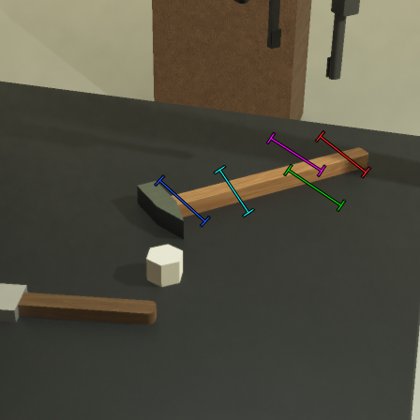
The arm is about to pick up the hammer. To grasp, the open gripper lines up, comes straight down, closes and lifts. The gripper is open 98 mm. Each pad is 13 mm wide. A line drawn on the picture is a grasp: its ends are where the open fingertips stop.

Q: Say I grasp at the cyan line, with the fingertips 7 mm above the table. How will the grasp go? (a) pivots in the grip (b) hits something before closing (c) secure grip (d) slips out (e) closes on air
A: a
